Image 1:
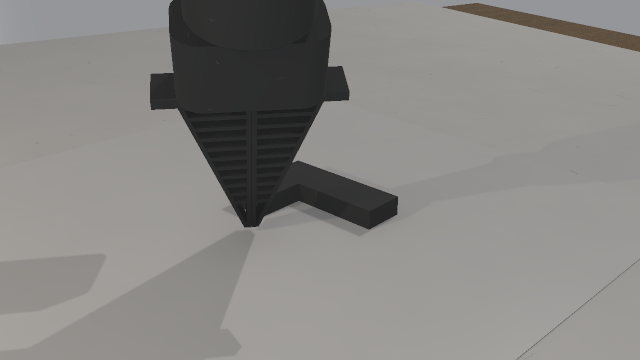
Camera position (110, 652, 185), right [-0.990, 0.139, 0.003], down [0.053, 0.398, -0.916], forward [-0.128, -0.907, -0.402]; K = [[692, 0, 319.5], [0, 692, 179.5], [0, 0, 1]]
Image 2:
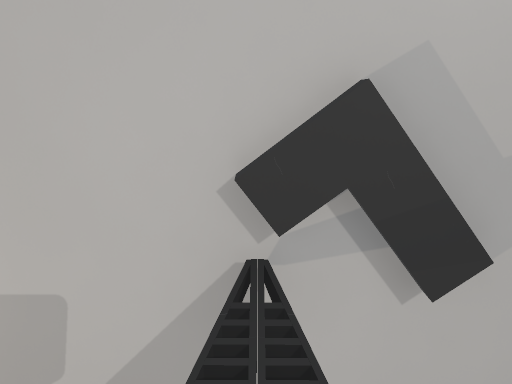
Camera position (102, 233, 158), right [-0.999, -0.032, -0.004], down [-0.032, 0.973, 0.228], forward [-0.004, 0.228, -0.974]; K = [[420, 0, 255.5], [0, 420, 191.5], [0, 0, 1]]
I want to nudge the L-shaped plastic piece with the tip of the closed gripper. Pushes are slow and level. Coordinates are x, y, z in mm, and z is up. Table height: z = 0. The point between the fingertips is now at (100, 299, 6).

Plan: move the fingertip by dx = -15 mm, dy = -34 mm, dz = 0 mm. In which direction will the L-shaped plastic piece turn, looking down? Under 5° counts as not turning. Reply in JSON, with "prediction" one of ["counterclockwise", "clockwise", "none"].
{"prediction": "clockwise"}
